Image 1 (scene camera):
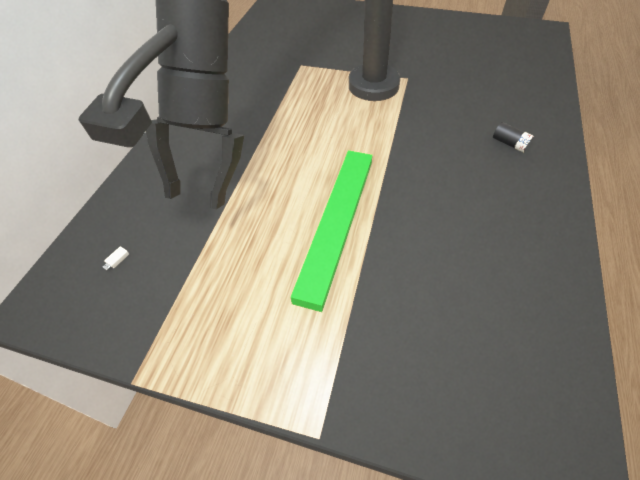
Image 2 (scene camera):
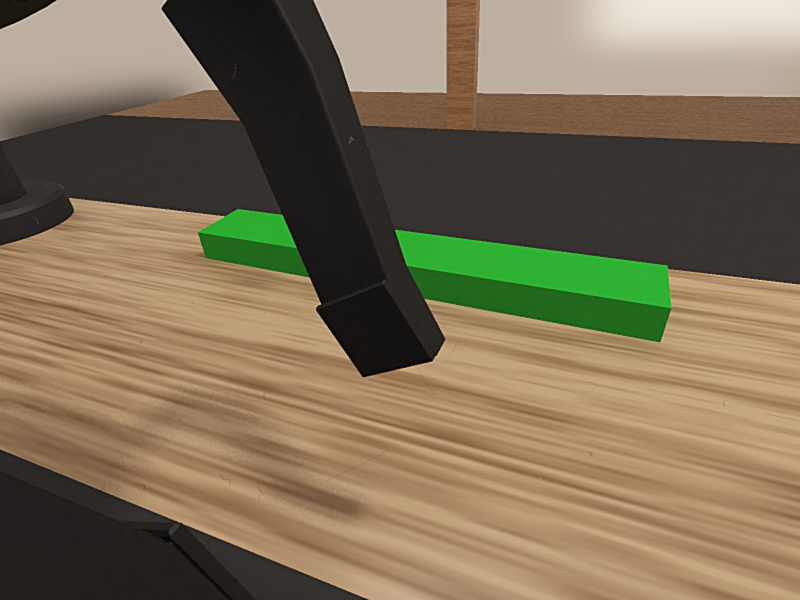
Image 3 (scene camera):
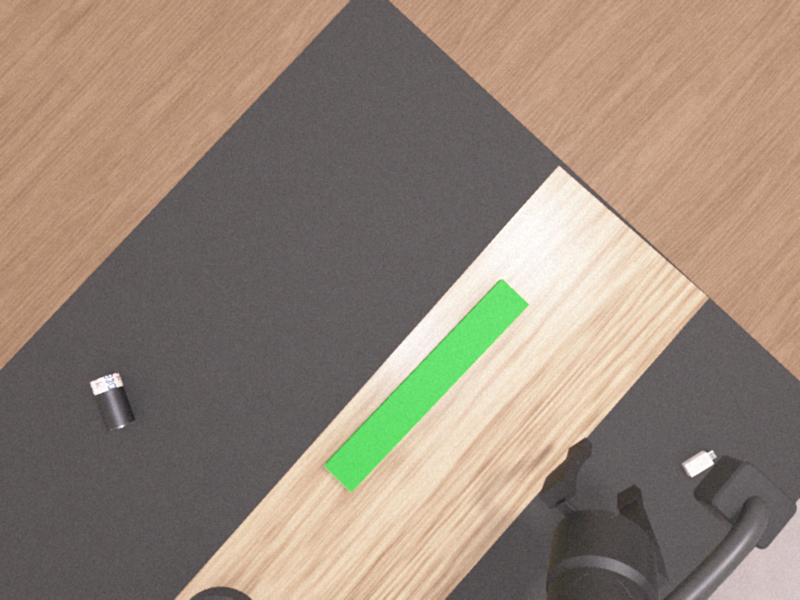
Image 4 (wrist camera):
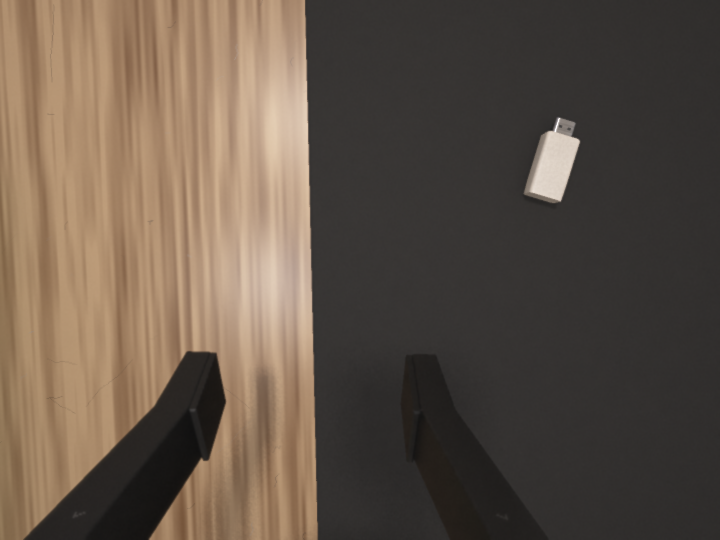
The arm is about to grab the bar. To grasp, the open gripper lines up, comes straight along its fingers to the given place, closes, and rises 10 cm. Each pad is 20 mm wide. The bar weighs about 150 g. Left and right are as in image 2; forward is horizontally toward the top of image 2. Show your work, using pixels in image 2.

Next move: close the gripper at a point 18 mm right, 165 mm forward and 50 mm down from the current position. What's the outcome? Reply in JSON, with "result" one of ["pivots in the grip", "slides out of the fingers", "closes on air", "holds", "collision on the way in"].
Open fingertips: (398, 283) and (433, 239)
Their height above the table: 12 mm
Way in: clear.
The fingers overlap it by 12 mm from their tips.
Width at the pads: 36 mm
Once gripped, the pads press on it head-on.
Weight: about 150 g
Center of mass: (403, 261)
The pads can hold that.
Answer: {"result": "holds"}
